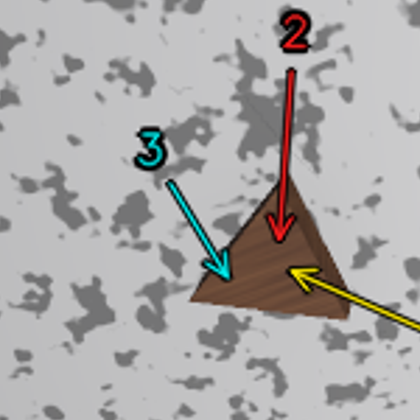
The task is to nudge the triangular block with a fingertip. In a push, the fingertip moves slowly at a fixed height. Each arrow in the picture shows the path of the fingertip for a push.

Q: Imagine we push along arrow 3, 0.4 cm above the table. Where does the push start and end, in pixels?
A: From (170, 183) to (226, 276)

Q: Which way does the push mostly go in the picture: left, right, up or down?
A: down

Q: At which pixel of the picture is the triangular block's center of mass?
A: (276, 260)

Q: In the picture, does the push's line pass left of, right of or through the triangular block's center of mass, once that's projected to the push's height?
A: Left of it

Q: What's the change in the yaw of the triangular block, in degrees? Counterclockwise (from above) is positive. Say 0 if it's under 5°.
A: 34
